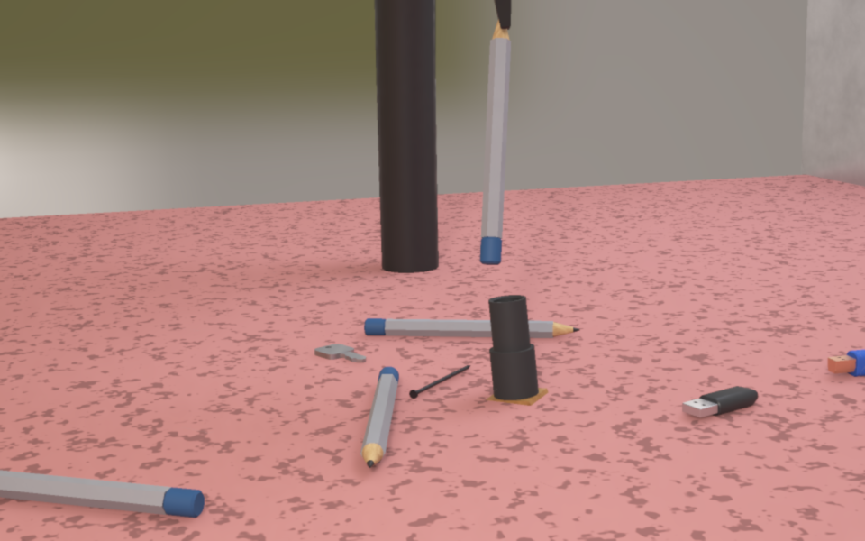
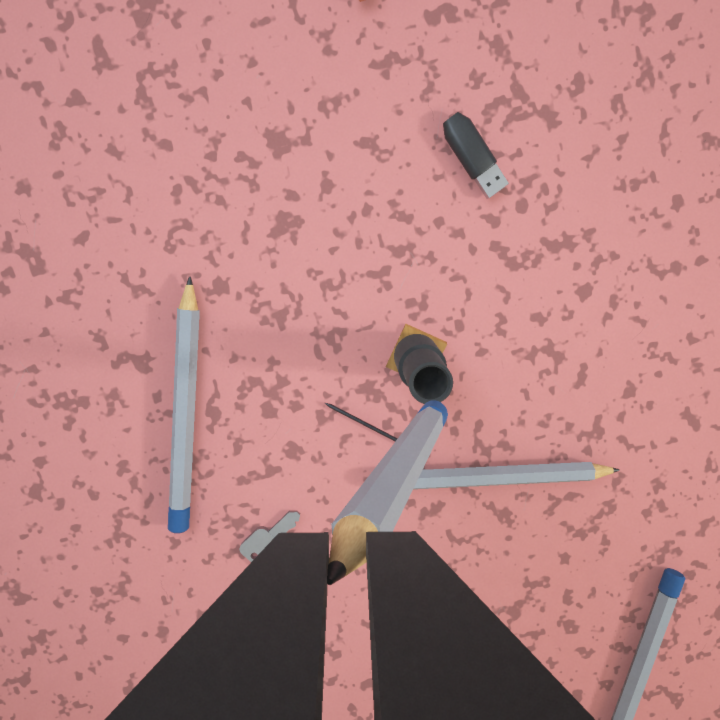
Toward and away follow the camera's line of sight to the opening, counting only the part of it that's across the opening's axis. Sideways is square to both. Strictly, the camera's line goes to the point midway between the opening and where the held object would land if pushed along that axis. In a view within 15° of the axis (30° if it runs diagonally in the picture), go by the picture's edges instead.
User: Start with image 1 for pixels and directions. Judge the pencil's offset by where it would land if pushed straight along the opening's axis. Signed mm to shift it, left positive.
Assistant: -6.9 mm
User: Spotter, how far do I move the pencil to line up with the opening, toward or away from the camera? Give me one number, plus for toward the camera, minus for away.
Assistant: +1.3 mm
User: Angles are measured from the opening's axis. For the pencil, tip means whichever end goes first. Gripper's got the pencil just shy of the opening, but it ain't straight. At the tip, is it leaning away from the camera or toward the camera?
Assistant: Toward
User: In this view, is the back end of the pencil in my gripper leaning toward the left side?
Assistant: No
